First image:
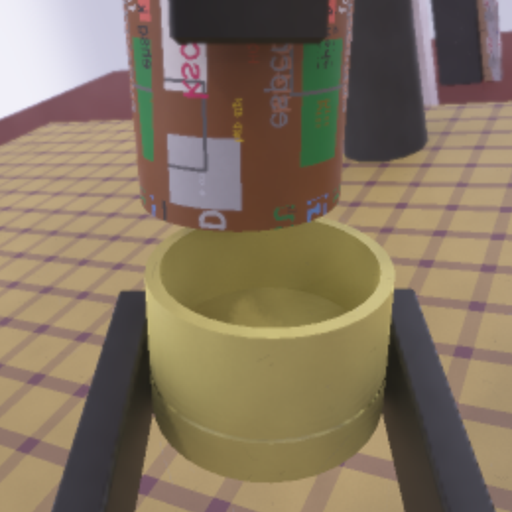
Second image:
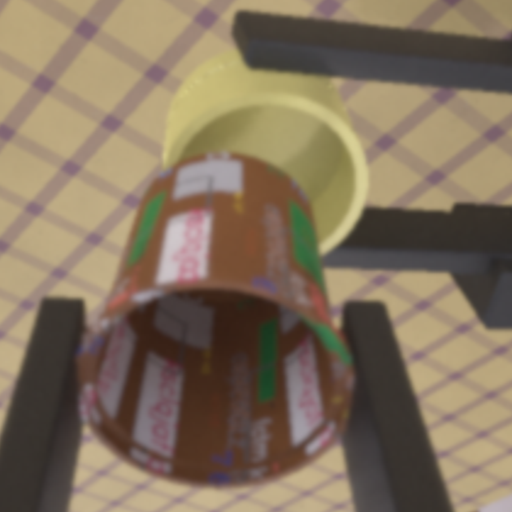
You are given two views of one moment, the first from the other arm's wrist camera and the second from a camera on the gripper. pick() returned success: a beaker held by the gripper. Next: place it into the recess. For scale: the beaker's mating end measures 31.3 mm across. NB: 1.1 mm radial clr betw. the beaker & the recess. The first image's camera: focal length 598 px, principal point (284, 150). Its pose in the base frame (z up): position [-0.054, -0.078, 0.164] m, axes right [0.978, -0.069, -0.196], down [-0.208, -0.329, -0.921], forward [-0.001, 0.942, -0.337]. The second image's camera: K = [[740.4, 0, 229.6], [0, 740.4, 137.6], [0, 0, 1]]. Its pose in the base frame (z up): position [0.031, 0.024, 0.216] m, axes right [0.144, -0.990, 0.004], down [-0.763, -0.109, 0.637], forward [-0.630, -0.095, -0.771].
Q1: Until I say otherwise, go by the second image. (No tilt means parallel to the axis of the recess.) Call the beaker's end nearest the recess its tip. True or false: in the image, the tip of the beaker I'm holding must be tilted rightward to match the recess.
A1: False
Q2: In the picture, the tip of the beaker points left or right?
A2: right
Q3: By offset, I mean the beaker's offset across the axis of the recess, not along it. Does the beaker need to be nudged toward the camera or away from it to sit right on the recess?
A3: Toward it
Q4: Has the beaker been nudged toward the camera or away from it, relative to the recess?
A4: Away from it
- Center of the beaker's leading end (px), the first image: (241, 193)
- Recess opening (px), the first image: (270, 262)
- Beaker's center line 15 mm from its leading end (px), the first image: (240, 100)
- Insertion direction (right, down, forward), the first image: [-0.02, 0.95, 0.32]
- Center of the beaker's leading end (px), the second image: (225, 231)
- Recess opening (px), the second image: (264, 187)
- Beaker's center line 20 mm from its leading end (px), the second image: (219, 306)
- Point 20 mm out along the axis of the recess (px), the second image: (273, 252)
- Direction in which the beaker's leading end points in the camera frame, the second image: [0.03, -0.45, 0.89]
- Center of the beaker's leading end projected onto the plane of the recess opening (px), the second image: (224, 204)
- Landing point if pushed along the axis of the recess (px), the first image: (241, 241)
